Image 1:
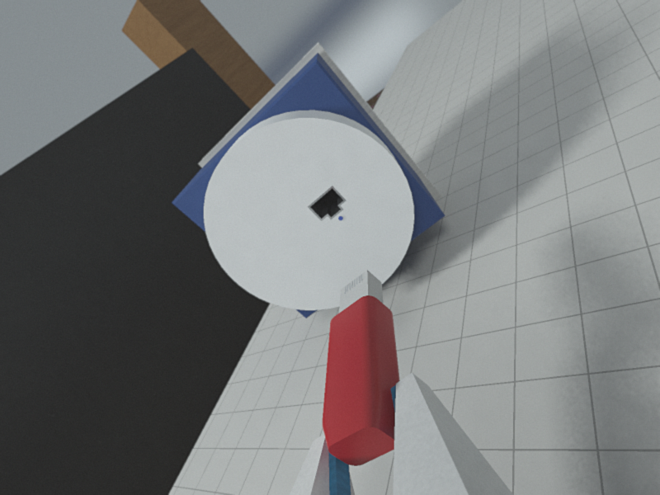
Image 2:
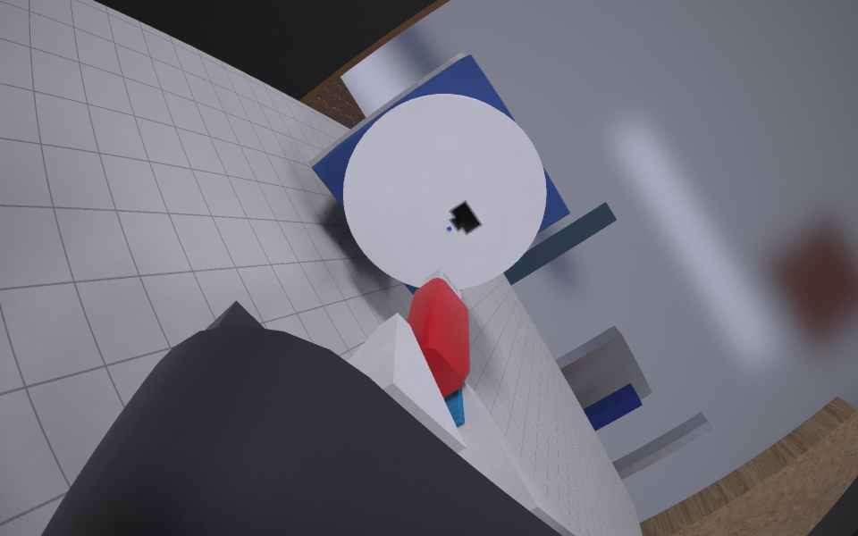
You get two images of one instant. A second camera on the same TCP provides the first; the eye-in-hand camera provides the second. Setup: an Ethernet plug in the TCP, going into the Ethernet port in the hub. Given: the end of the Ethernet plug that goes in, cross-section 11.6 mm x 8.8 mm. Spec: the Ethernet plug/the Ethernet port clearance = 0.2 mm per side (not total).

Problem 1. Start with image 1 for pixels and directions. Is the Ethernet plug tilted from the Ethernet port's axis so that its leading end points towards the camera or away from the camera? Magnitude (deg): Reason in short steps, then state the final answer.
If it were straight, the Ethernet plug would be seen about 34° from end-on
It's seen about 38° from end-on
Its back end leans 38 - 34 = 4° away from the camera, so its leading end points towards the camera
Answer: 4° towards
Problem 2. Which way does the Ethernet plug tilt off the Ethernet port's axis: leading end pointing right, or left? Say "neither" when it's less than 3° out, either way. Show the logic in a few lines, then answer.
Leading end at (360, 285)
50 mm back along its center line: (362, 430)
If it were straight, that would be at (381, 418)
The difference has a component of 20.0 px left
At about 4.76 px/mm, that's 20.0 / 4.76 = 4.2 mm
Its back end leans asin(4.2 / 50) = 5° that way, so its leading end points right
Answer: right
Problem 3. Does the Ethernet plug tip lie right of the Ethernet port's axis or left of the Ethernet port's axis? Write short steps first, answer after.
Leading end at (360, 285), Ethernet port at (326, 203)
Gap along the axis ≈ 45.1 mm
Pushed straight in, it lands at (351, 225)
Its miss has a component of 22.4 px right
Scale that way ≈ 2.45 px/mm
Offset = 22.4 / 2.45 = 9.1 mm
Answer: right
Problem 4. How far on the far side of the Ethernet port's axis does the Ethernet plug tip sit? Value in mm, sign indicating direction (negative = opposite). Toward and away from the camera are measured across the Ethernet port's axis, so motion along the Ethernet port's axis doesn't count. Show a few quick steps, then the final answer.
Image 1: leading end at (360, 285), Ethernet port at (326, 203)
Image 2: leading end at (443, 285), Ethernet port at (465, 217)
Let g be the gap along the axis, d the offset away from image 1's camera, and s the offset to the right in image 1
s ≈ 9.1 mm
In image 1 it looks 26.1 mm out along the axis: 0.37 g + 0.93 d - 0.07 s = 26.1
In image 2 it looks 20.5 mm out along the axis: 0.33 g - 0.25 d + 0.91 s = 20.5
Solving: g = 45.2 mm, d = 10.8 mm
Answer: 10.8
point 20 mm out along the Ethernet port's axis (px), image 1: (327, 224)
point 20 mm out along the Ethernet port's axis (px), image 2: (469, 234)
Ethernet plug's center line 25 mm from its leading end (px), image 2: (439, 318)
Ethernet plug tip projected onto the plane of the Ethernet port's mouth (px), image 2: (440, 237)
